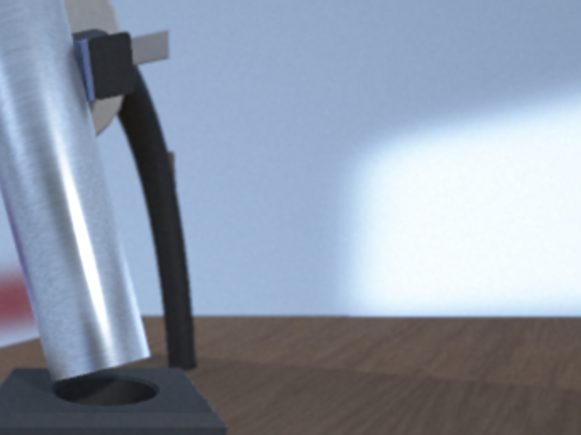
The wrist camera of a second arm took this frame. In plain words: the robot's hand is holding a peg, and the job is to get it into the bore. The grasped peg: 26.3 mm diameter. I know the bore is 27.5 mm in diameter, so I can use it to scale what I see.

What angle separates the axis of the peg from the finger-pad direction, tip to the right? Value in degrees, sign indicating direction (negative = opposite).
0
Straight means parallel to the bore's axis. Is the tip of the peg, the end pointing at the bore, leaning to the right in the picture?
Yes
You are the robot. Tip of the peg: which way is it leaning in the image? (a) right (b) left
a
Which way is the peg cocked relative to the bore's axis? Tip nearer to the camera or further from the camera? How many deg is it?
Nearer, 13°
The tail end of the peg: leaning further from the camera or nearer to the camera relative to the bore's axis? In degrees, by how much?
Further, 13°
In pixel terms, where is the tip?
[100, 368]
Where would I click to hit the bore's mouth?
[105, 388]
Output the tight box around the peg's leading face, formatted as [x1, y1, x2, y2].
[51, 356, 149, 381]
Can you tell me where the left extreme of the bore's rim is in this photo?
[54, 387]
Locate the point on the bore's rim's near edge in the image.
[105, 404]
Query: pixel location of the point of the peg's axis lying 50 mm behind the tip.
[50, 173]
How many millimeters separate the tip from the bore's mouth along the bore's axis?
6 mm
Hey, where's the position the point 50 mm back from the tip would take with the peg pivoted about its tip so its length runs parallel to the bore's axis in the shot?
[101, 150]
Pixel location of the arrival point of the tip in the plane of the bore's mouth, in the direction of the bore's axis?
[100, 390]
